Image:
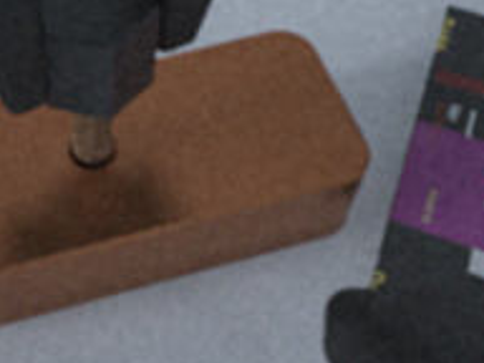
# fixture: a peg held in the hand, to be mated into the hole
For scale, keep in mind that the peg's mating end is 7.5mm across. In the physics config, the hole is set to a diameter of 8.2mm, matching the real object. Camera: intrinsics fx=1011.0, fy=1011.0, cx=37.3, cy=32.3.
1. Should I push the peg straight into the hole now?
Yes. It's lined up and straight, so push it straight in.
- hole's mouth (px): [93, 148]
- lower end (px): [92, 145]
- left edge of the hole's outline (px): [71, 149]
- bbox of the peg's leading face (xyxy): [72, 128, 111, 162]
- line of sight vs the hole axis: 32 degrees
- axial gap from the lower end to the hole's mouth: 1.1 mm
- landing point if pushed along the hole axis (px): [92, 148]
